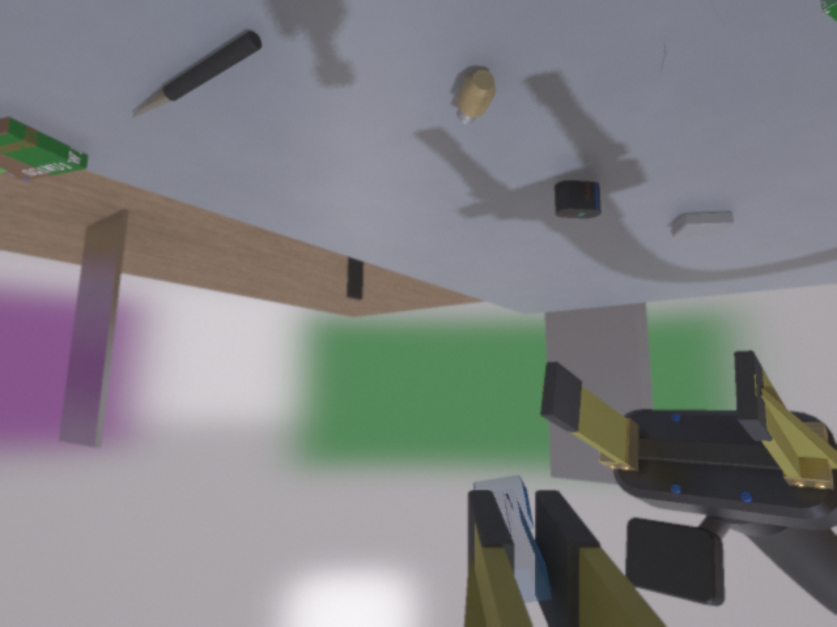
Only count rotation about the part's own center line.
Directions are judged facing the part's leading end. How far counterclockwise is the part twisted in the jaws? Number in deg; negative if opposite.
-10
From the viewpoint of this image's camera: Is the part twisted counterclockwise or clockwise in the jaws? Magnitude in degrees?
Counterclockwise, 10°
